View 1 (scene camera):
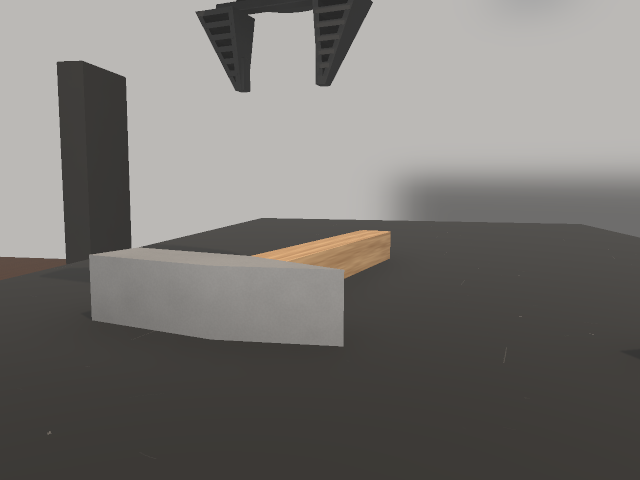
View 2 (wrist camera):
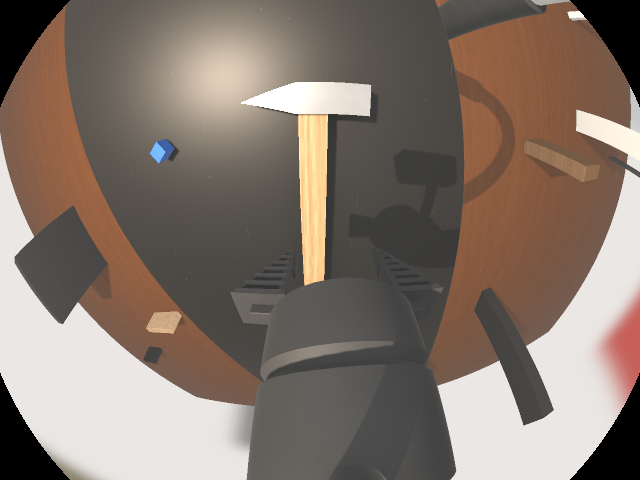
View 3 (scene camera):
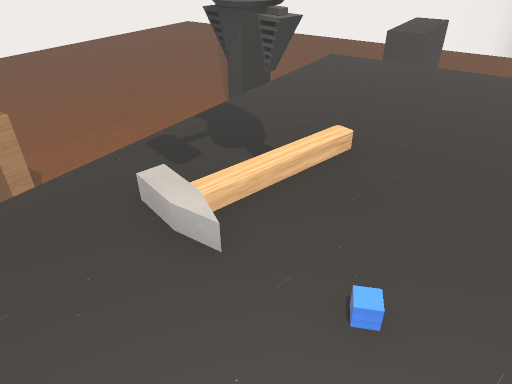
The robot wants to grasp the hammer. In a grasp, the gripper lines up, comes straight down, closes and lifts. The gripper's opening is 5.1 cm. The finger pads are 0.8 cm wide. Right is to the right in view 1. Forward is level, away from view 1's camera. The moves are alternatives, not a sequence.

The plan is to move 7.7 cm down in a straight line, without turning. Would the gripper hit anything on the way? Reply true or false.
false

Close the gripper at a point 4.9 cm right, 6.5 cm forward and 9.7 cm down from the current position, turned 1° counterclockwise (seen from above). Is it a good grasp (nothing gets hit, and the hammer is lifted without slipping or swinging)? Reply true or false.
false

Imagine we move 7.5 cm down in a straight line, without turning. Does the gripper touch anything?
No.

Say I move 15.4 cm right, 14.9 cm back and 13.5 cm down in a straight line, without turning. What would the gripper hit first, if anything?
The plastic cube

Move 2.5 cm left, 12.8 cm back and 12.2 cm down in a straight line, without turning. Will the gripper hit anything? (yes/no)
yes
